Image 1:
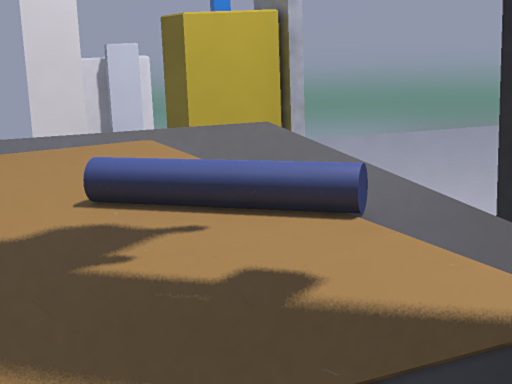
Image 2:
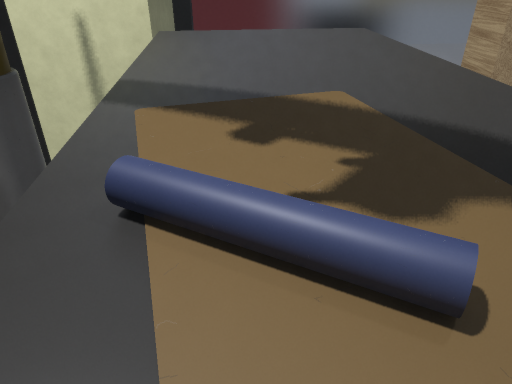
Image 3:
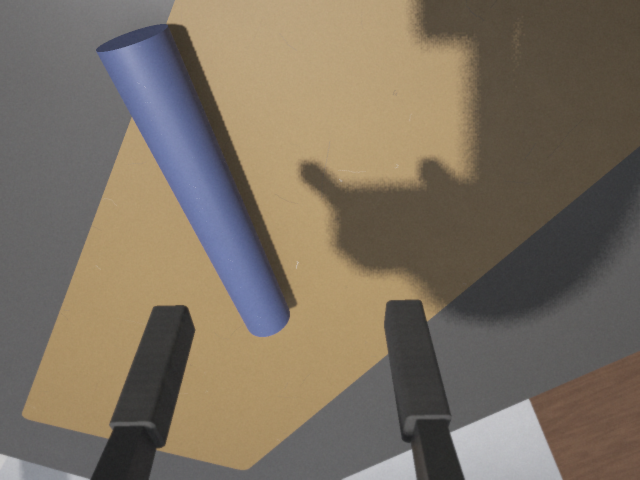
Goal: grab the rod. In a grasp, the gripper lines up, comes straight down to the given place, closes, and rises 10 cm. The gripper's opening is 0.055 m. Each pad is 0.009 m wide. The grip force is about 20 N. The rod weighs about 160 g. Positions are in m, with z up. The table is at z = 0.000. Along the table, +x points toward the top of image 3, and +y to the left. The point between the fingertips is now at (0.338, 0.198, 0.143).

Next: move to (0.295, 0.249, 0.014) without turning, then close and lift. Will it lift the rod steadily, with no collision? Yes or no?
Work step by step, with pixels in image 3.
Open fingertips: (165, 194) and (260, 191)
Their height above the table: 0.014 m
Way in: clear.
The fingers overlap it by 0.020 m from their tips.
Width at the pads: 0.035 m
Once gripped, the pads press on it about 10° from head-on.
Weight: about 160 g
Center of mass: (217, 212), 0.012 m horizontally from the middle of where it's gripped
The pads can hold that.
Answer: Yes

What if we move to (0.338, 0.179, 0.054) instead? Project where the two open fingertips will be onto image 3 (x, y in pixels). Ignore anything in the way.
(277, 161) and (400, 158)

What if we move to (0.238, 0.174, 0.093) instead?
(294, 368) and (399, 365)

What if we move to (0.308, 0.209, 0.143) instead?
(175, 378) and (341, 374)

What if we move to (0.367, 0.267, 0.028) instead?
(80, 78) and (203, 75)

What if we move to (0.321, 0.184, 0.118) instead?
(255, 293) and (410, 289)

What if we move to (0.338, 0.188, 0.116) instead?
(240, 255) and (405, 251)

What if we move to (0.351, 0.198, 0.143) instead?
(183, 287) and (389, 282)

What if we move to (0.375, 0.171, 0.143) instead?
(277, 214) and (515, 208)
